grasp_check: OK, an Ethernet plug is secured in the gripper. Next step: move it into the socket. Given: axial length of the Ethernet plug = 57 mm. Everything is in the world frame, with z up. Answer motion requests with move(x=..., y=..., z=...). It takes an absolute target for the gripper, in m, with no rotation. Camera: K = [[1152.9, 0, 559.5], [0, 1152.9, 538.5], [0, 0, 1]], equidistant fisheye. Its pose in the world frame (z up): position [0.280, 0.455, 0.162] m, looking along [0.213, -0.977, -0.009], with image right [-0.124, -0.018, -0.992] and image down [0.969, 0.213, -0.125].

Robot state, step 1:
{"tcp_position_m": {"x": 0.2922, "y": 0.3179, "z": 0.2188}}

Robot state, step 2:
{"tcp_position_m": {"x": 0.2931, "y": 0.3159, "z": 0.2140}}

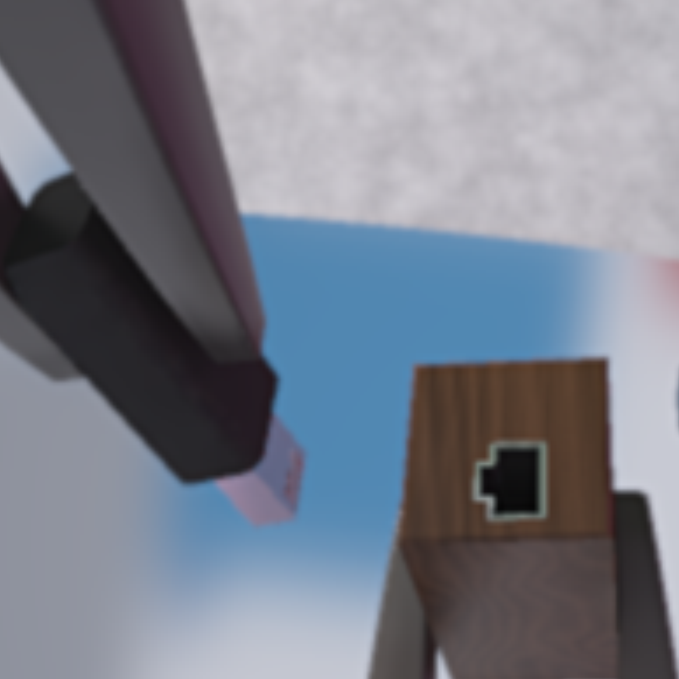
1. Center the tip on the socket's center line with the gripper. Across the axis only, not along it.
move(x=0.2822, y=0.3120, z=0.1822)
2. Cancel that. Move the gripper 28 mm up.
move(x=0.2931, y=0.3159, z=0.2420)
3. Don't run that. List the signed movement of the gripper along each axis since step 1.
{"x": 0.0009, "y": -0.0020, "z": -0.0048}
